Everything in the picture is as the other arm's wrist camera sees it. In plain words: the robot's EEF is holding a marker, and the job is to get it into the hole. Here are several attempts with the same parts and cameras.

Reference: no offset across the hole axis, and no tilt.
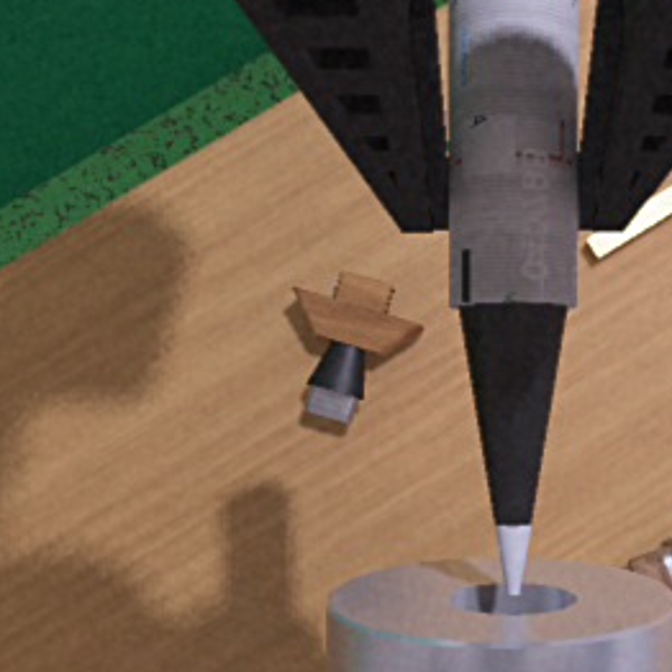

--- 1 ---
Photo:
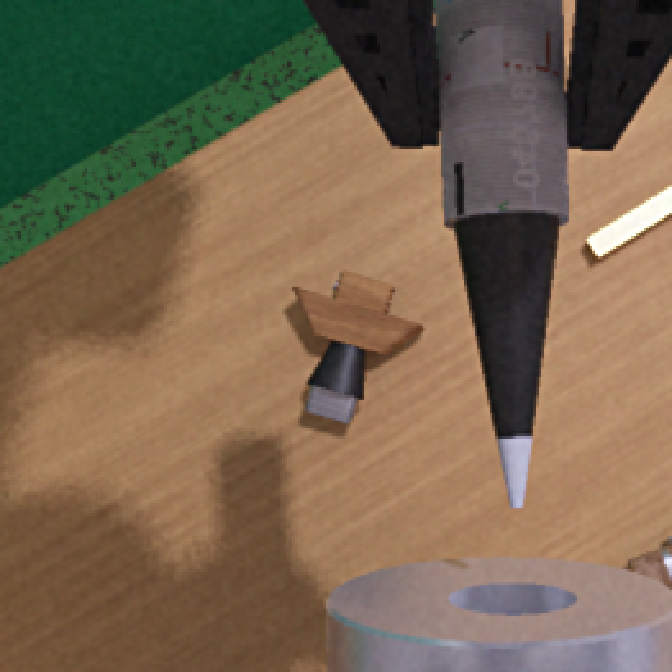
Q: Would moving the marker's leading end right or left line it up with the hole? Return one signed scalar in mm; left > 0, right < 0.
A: 1
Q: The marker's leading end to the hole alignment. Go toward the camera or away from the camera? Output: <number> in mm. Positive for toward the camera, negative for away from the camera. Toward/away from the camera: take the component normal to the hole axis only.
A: 3
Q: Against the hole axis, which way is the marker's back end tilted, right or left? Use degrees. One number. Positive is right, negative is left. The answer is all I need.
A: -2
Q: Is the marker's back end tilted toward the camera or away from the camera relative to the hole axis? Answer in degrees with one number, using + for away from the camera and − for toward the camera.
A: 0
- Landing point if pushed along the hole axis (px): (516, 593)
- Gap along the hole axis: 13 mm

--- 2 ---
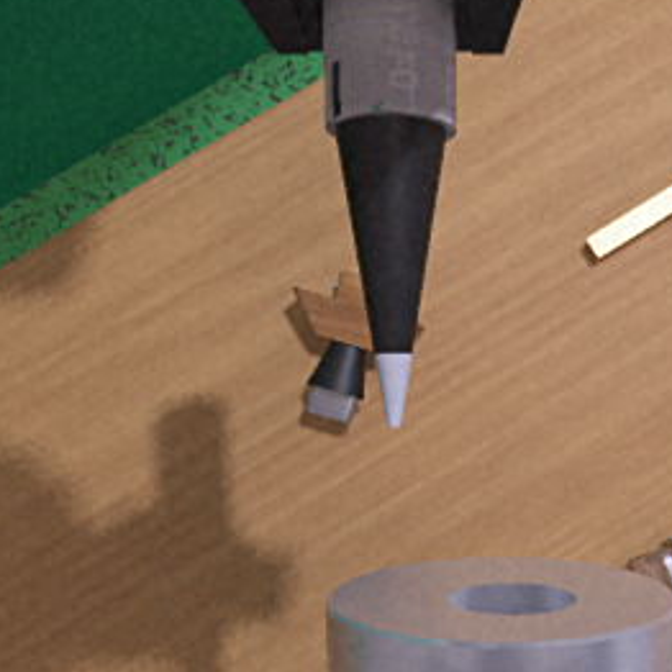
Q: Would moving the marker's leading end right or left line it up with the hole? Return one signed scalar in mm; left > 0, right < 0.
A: -16
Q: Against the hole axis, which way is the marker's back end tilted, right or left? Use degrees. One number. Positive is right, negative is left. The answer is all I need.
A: 0
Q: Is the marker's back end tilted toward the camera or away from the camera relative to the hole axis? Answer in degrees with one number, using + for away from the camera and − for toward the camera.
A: 0
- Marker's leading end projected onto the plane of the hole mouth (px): (395, 598)
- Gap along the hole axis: 24 mm

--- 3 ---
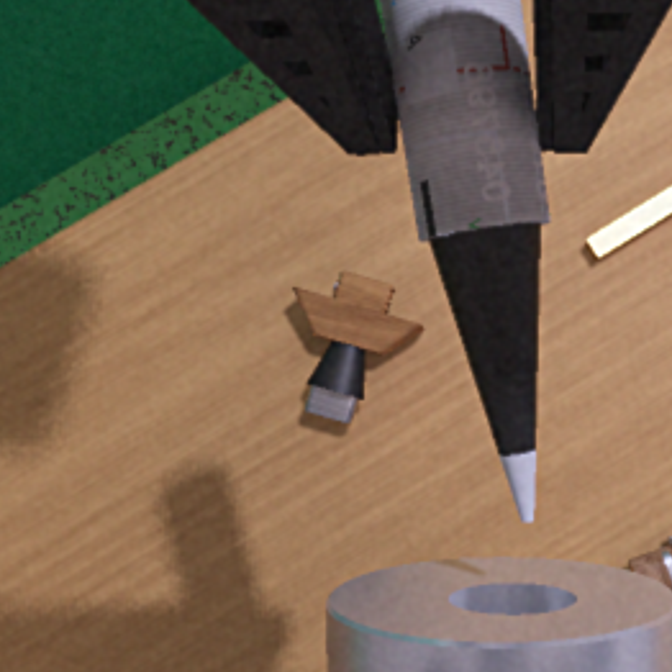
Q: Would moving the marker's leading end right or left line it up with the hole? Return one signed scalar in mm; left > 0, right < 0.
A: 2
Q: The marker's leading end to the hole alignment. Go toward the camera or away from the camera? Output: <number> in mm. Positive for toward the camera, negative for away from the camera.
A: 1
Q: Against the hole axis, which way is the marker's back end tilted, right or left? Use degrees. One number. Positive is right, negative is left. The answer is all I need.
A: -8
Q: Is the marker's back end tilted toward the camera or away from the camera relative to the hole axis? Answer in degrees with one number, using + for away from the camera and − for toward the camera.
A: -6
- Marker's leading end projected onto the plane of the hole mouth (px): (527, 596)
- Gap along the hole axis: 11 mm

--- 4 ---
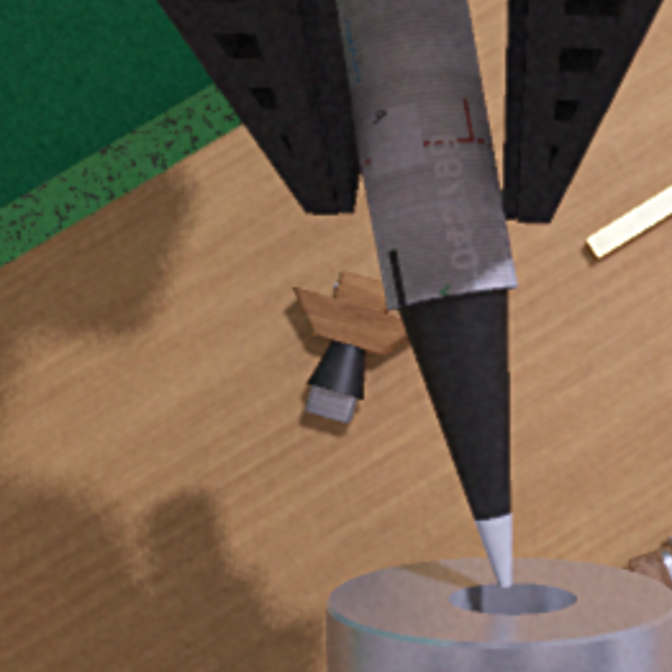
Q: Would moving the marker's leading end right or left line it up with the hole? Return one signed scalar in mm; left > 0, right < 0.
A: -1
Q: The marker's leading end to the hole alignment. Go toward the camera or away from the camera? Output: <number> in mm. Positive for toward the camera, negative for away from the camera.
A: -1
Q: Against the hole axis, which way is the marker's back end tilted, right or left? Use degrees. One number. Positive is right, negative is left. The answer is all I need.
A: -10
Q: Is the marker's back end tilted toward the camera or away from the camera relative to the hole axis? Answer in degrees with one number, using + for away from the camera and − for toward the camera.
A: -3
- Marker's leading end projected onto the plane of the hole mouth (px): (505, 600)
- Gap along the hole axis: 2 mm

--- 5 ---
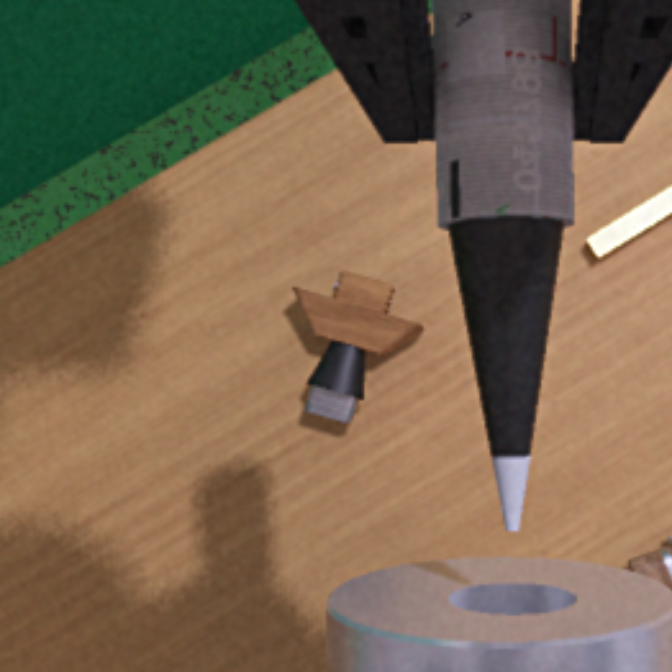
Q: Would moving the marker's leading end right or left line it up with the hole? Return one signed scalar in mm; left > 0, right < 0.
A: 0
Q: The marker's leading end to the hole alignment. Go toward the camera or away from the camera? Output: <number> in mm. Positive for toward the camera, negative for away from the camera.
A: -5
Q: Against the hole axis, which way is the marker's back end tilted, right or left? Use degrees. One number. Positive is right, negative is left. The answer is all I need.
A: -1
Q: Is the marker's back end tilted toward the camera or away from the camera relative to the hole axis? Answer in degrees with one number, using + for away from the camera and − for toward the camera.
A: -2
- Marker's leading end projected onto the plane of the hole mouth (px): (512, 607)
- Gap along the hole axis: 10 mm

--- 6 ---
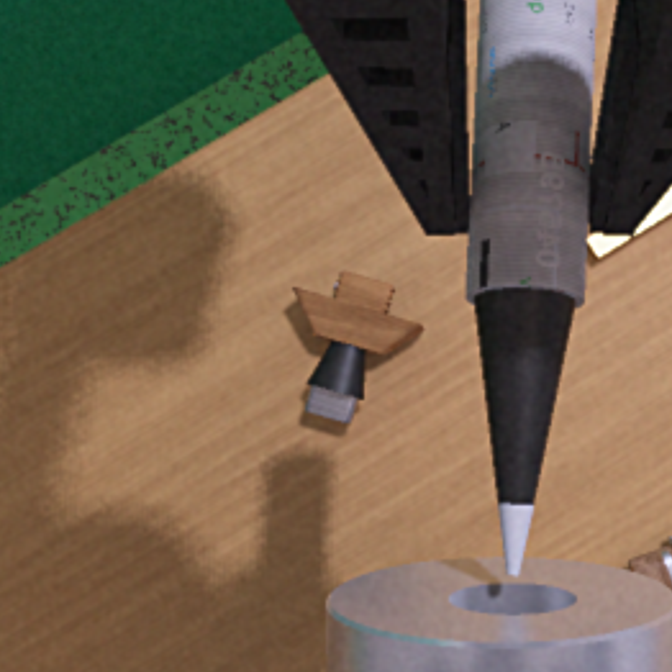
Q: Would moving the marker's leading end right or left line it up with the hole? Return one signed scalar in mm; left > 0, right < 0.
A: 0
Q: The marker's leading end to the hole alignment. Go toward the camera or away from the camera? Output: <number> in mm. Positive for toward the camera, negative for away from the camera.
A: 3
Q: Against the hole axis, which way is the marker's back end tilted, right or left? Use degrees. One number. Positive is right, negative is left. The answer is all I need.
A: 3
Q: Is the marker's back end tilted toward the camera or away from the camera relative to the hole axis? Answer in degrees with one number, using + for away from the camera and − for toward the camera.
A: 8
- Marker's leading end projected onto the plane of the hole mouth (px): (512, 593)
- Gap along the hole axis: 3 mm

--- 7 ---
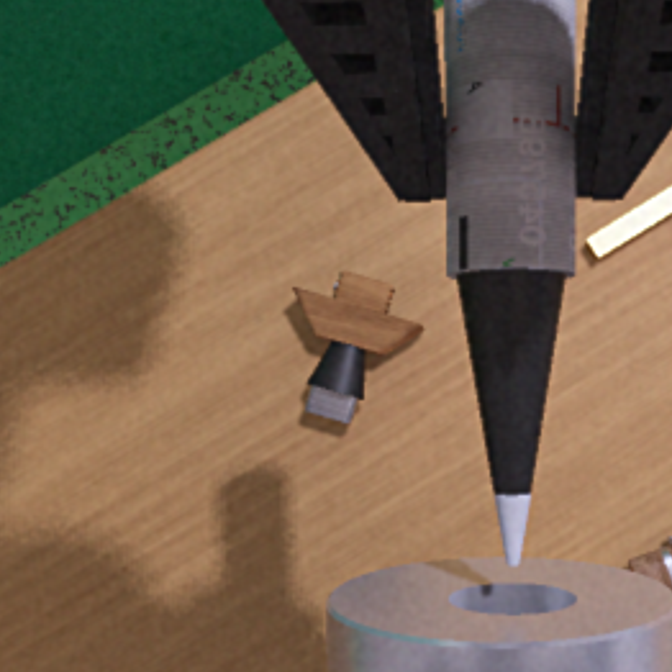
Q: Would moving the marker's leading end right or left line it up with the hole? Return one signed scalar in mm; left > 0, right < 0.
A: 0
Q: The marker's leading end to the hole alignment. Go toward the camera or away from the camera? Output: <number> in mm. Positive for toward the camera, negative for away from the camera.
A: 0
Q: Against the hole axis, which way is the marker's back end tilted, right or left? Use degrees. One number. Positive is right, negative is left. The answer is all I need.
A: 0
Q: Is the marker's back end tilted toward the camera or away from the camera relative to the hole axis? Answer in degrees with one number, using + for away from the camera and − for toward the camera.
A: 0
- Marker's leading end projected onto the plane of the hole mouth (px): (512, 597)
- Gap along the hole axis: 5 mm
